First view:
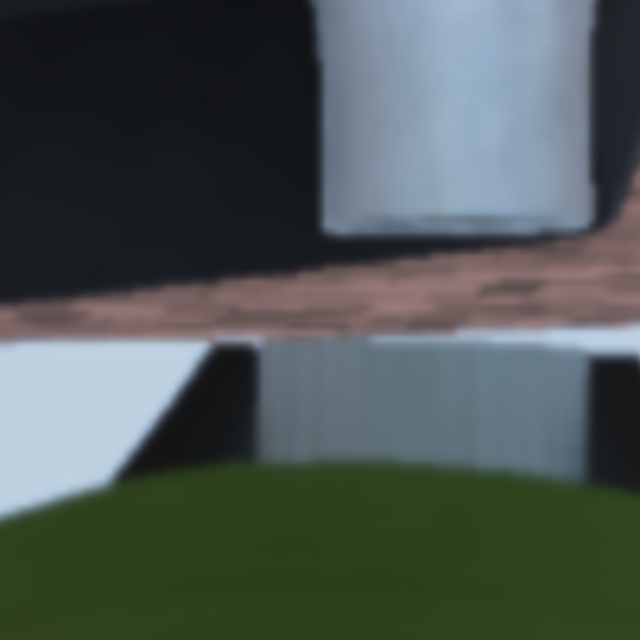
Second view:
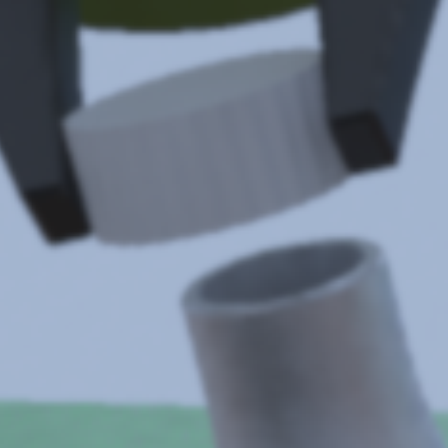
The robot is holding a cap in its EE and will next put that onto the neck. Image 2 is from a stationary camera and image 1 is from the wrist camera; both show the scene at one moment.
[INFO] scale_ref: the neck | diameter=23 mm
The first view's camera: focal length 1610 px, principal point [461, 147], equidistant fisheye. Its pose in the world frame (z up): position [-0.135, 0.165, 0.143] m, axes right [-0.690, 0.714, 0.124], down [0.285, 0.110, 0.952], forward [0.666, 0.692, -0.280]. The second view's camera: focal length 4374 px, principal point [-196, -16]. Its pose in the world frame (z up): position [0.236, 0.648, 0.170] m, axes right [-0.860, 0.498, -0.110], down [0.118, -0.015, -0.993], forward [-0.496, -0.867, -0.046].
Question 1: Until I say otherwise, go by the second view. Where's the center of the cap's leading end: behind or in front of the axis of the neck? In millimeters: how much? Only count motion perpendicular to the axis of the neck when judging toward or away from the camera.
3.9 mm in front

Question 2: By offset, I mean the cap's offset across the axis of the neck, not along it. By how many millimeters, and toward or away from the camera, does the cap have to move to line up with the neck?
3.9 mm away from the camera.

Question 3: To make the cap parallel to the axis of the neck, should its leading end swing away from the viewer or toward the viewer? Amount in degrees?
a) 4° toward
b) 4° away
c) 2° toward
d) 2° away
b

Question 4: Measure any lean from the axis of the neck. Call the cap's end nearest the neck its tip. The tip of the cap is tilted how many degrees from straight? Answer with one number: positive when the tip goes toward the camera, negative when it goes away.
+4°
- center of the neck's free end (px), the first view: [457, 229]
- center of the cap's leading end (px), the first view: [424, 347]
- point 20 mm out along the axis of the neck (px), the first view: [461, 462]
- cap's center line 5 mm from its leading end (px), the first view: [422, 403]
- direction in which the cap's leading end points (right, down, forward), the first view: [0.02, -0.98, 0.17]
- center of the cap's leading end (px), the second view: [225, 204]
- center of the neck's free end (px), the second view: [281, 273]
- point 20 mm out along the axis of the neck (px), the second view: [237, 100]
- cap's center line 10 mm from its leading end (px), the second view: [200, 115]
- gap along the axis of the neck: 10.1 mm
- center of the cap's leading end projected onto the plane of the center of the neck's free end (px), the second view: [247, 292]
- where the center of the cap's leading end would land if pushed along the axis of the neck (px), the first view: [422, 232]

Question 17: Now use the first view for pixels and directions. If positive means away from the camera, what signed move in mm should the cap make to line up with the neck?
-4.6 mm

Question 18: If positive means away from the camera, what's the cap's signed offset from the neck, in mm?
+4.6 mm
